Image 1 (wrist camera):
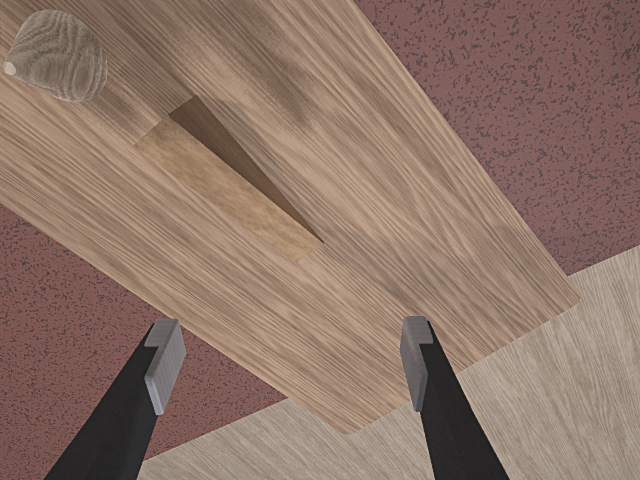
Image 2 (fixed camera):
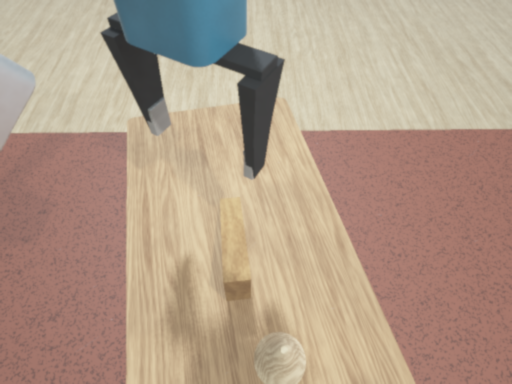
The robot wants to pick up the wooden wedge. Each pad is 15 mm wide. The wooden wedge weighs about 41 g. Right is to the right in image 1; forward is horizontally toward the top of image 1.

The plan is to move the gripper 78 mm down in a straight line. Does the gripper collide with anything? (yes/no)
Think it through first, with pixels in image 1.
Path of the gripper's tip: [292, 335] to [299, 233]
Height above the table: 115 mm to 37 mm
Nothing is in the way.
Answer: no
